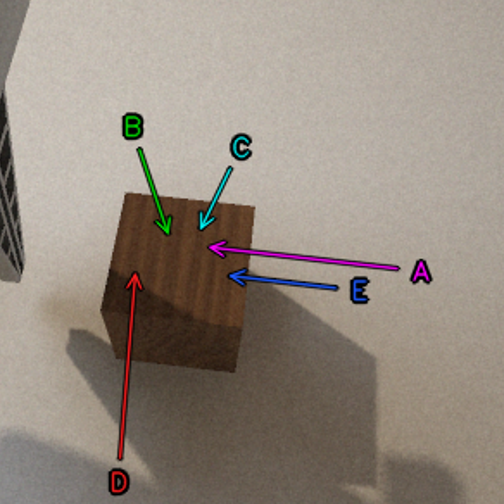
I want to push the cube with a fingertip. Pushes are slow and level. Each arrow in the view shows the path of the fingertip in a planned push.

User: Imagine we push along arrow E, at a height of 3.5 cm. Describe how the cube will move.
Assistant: It slides along with almost no turn.
